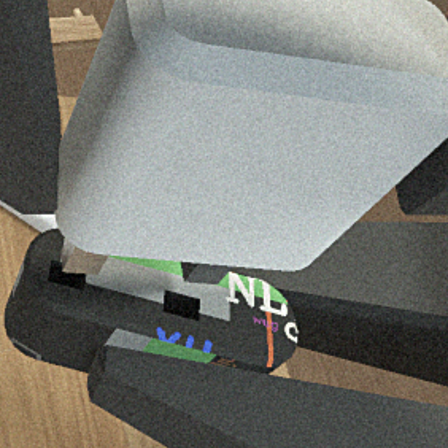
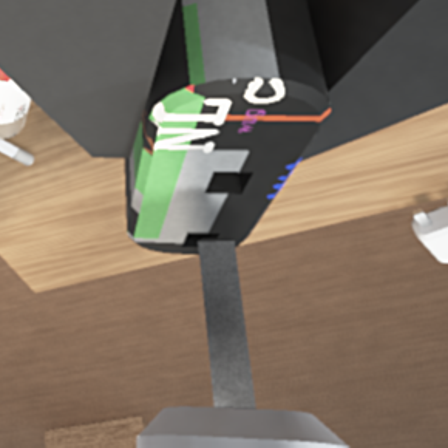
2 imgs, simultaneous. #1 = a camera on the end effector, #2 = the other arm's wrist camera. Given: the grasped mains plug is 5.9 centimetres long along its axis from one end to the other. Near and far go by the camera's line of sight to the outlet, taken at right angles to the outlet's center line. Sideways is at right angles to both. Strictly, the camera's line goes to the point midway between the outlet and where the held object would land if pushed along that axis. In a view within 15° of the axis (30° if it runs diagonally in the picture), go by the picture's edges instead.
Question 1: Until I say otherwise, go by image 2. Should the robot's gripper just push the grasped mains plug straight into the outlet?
Not yet. Roll the grasped mains plug 12 degrees clockwise, as seen from its tail end. Then push it straight in.
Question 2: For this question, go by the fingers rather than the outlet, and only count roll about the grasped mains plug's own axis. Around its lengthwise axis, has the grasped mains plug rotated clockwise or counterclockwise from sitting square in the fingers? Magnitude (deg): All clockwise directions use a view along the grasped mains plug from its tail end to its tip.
Counterclockwise, 5 degrees
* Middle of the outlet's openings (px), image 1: (124, 290)
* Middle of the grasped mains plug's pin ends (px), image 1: (138, 269)
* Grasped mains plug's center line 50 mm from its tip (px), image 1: (274, 73)
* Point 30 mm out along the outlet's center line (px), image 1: (184, 200)
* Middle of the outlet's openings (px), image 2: (212, 214)
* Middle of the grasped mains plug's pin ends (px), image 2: (219, 273)
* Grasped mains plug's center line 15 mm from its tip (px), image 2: (233, 397)
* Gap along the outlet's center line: 8.1 mm
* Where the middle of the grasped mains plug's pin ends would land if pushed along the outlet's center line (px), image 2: (212, 214)
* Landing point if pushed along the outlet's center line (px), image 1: (125, 290)
